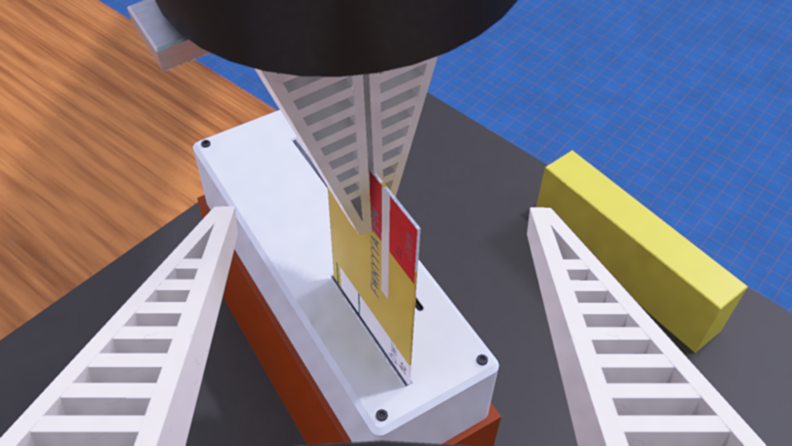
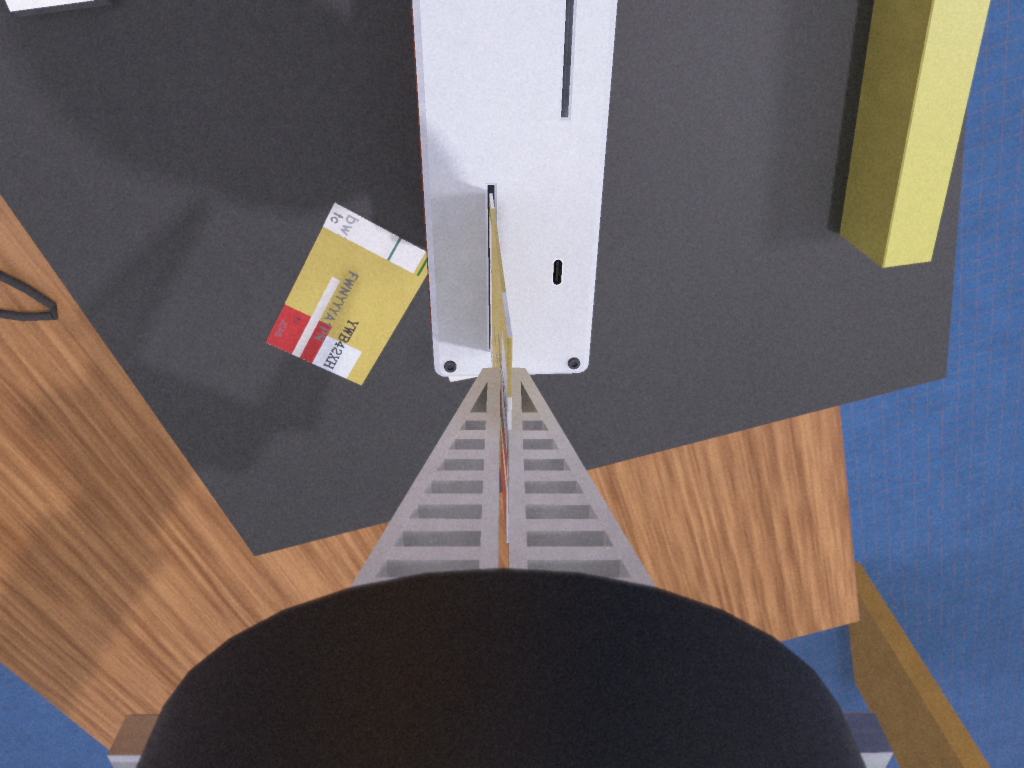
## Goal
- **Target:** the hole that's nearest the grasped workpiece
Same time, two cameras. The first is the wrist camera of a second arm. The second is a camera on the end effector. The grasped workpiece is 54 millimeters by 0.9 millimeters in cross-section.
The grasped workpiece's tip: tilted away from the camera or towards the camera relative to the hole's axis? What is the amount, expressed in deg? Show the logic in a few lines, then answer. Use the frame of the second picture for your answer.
If it were straight, the grasped workpiece would be seen about 24° from end-on
It's seen about 24° from end-on
Its rear end leans 24 - 24 = 0°
Final answer: 0°

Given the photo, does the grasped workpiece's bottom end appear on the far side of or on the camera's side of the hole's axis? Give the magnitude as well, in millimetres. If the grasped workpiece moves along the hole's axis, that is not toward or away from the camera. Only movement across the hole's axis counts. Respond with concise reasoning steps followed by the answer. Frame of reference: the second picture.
The second picture: tip at (491, 278), hole at (491, 273)
The first picture: tip at (370, 327), hole at (368, 326)
Let g be the gap along the axis, d the offset away from the second picture's camera, and s the offset to the right in the second picture
s ≈ -0.3 mm
In the second picture it looks 1.6 mm out along the axis: 0.41 g + 0.91 d = 1.6
In the first picture it looks -0.4 mm out along the axis: 0.53 g - 0.7 d + 0.47 s = -0.4
Solving: g = 1.1 mm, d = 1.2 mm
Final answer: far side, 1.2 mm
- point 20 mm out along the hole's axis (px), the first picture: (367, 295)
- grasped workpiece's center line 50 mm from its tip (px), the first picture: (369, 243)
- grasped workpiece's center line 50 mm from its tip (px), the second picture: (500, 361)
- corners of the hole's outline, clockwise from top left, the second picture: (487, 186), (494, 186), (495, 349), (489, 349)
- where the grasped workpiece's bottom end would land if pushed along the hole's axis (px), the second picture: (491, 277)
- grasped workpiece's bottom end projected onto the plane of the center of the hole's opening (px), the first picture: (370, 329)
